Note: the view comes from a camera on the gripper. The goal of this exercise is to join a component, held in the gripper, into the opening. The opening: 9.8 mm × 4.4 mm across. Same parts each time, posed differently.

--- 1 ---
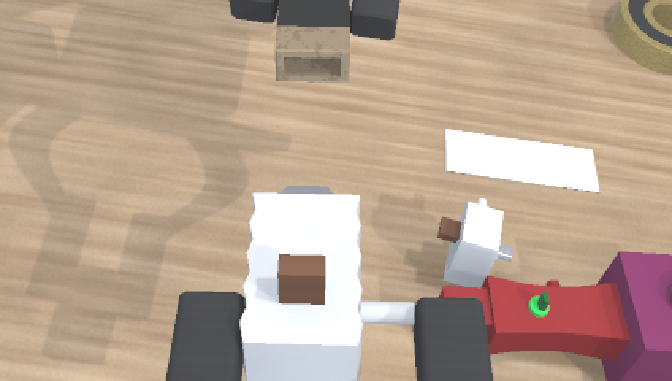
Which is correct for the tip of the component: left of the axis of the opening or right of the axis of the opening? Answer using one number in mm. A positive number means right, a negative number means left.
0

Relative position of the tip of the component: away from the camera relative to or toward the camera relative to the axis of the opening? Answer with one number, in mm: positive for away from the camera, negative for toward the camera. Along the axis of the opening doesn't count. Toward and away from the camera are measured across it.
0
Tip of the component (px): [307, 191]
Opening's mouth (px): [312, 67]
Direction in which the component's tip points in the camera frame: [0.04, -0.61, 0.79]

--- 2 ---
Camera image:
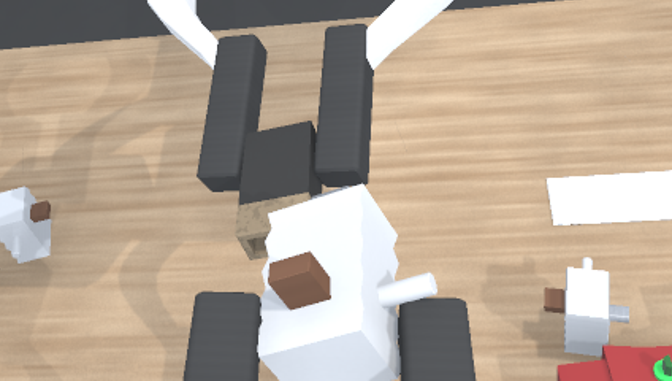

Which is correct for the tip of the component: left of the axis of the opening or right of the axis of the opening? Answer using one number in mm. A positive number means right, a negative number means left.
9

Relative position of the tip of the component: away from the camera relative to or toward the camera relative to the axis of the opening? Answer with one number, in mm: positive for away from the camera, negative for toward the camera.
-21
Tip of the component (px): [333, 196]
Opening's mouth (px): [277, 242]
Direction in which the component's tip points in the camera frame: [0.06, -0.58, 0.82]

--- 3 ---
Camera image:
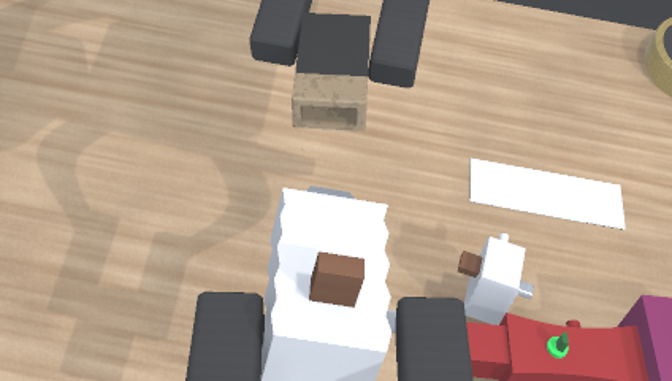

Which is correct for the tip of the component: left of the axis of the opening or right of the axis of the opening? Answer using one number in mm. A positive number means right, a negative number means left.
1

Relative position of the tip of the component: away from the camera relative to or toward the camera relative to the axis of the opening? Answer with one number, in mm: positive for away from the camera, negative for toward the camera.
-6
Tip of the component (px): [328, 194]
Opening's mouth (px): [328, 115]
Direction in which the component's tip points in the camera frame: [0.06, -0.59, 0.80]

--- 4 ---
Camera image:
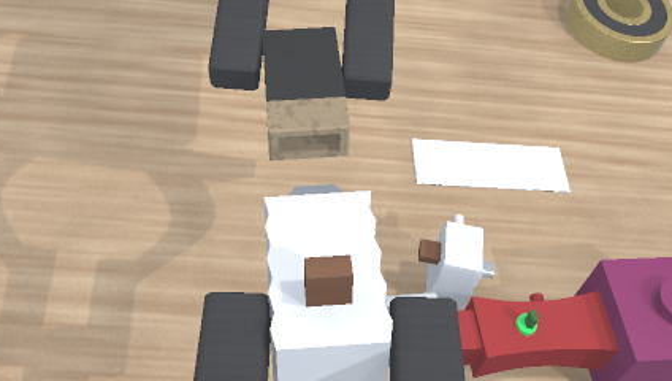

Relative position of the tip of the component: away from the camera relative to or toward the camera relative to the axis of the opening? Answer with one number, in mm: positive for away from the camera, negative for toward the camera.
-2
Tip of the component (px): [314, 190]
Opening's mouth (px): [309, 144]
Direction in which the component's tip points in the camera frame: [-0.06, -0.62, 0.78]

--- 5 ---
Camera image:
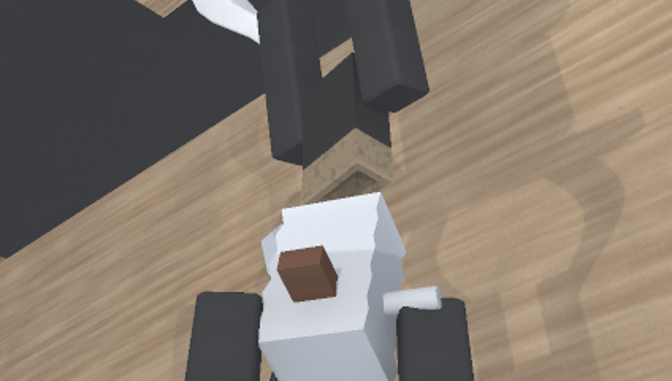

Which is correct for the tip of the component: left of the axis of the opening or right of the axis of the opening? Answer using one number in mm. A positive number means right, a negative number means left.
0

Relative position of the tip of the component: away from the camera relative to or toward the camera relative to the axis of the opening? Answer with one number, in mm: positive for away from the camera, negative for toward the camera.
0
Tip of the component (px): [347, 203]
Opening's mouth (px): [347, 192]
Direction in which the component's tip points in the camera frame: [0.15, -0.52, 0.84]

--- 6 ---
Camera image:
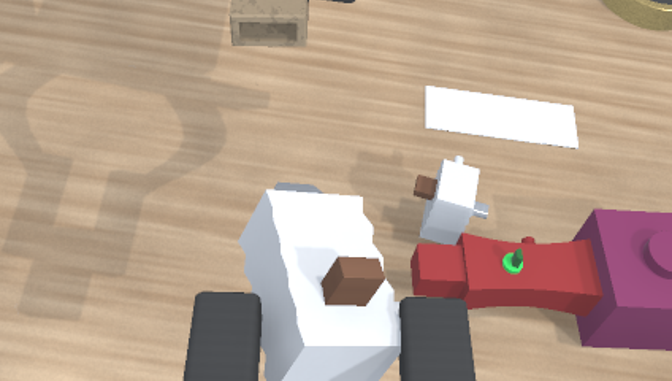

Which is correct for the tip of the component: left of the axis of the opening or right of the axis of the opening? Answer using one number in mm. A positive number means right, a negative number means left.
6

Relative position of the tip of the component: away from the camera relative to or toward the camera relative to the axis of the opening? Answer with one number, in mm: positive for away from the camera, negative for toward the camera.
4
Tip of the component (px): [292, 188]
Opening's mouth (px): [268, 32]
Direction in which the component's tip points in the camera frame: [-0.21, -0.65, 0.74]

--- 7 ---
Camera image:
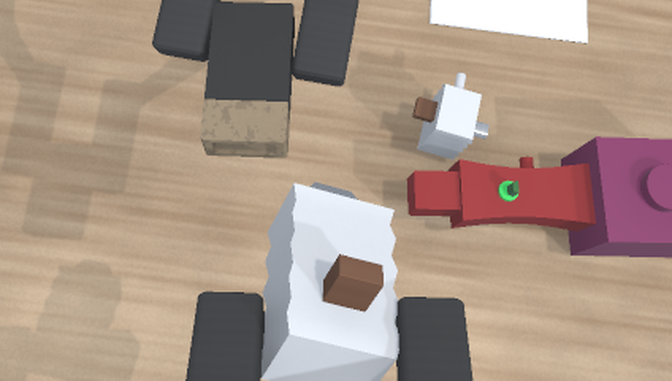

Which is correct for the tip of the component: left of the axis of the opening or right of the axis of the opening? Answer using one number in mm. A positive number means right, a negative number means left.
13

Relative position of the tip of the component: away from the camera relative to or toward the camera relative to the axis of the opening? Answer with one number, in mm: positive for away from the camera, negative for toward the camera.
-1
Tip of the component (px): [330, 191]
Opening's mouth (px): [244, 149]
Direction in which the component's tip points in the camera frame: [0.04, -0.61, 0.79]

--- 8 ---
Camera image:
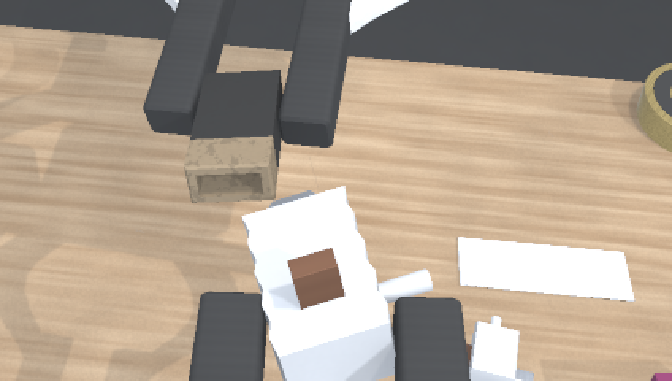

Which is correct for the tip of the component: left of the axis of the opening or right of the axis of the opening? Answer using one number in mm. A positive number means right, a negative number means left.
10

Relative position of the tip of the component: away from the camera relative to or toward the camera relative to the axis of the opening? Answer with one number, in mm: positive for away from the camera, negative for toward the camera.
1
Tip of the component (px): [292, 201]
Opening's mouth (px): [229, 185]
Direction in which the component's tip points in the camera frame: [-0.21, -0.54, 0.82]
